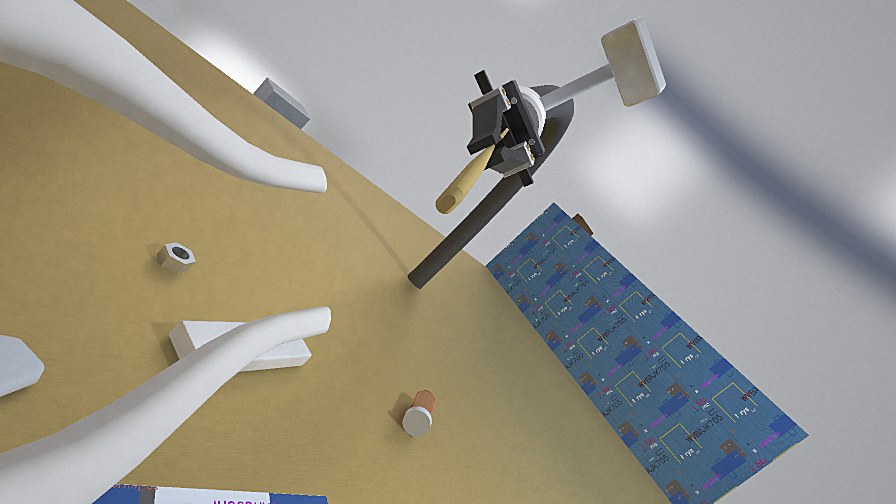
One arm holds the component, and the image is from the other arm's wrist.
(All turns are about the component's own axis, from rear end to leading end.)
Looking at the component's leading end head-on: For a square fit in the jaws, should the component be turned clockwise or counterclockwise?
Clockwise
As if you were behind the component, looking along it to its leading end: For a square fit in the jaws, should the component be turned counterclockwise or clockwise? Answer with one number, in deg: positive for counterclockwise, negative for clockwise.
19
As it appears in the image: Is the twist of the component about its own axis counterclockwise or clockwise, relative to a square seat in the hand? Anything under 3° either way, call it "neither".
Counterclockwise
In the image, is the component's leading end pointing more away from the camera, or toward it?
Toward
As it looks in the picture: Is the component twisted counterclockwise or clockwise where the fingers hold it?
Counterclockwise
